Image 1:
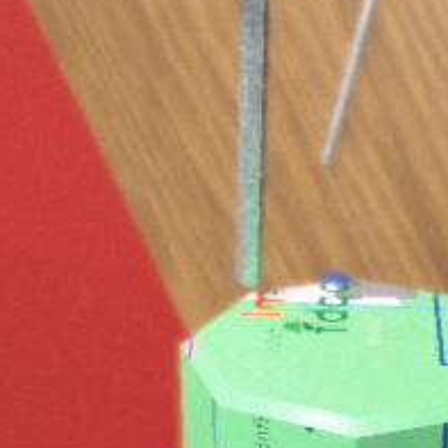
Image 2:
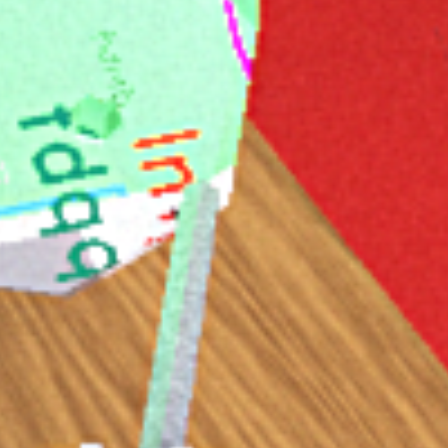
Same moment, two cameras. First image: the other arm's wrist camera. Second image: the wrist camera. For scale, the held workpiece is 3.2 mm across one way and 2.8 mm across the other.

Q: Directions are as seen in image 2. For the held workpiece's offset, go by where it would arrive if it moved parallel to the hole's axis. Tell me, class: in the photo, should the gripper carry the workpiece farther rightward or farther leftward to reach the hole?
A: It should carry it farther leftward.
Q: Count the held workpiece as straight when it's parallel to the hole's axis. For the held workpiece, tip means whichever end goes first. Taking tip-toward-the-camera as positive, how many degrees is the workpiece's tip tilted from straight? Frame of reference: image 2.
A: -2 degrees
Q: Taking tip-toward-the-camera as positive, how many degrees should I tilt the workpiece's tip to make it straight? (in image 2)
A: 2 degrees
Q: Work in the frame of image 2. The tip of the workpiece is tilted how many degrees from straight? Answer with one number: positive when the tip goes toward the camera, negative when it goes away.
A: -2°
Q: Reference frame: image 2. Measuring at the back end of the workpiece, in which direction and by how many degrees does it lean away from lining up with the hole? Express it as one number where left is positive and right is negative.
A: +3°
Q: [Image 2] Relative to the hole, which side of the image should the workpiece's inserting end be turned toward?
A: Left
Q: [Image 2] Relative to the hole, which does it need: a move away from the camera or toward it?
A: toward
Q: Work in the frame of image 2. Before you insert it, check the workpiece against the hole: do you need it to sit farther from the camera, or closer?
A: Closer
